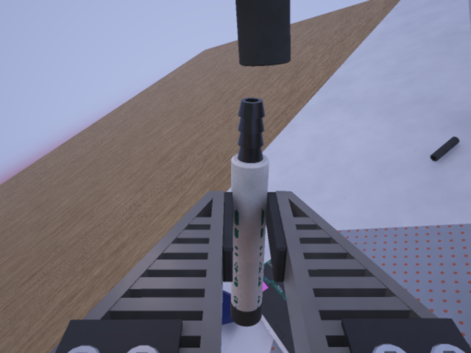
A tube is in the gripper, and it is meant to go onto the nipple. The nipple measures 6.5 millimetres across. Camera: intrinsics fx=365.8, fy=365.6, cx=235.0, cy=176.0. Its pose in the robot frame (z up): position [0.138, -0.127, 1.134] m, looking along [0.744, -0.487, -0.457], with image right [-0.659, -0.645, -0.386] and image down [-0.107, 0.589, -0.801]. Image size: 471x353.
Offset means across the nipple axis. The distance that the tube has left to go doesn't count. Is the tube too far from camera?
No

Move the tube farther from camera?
Yes

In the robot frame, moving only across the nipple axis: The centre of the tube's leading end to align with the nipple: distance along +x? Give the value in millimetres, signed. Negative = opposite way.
5.1

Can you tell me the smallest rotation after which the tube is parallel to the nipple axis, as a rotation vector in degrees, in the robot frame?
[1, -5, -2]

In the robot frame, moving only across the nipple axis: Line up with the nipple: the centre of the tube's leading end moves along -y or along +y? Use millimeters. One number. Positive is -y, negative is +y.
2.1

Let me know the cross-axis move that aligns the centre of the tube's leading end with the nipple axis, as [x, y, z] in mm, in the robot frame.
[5.1, -2.1, 0.6]

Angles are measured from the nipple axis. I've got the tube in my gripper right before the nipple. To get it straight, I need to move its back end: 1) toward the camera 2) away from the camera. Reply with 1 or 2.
1

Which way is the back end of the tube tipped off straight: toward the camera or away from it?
The back end is tipped away from the camera.

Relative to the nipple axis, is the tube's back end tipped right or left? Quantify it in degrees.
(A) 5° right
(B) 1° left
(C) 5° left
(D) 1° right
C

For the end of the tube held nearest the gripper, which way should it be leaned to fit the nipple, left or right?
right

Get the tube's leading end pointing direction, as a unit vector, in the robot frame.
[0.15, 0.31, -0.94]

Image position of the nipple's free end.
(251, 100)

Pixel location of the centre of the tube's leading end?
(264, 63)

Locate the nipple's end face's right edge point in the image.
(262, 100)

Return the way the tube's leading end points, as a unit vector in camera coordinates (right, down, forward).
[0.07, 0.92, 0.39]

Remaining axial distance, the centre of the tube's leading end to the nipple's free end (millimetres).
9.2 mm

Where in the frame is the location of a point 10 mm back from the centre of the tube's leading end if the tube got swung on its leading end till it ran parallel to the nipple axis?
(267, 10)

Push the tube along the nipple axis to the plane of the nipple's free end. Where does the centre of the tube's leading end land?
(263, 106)
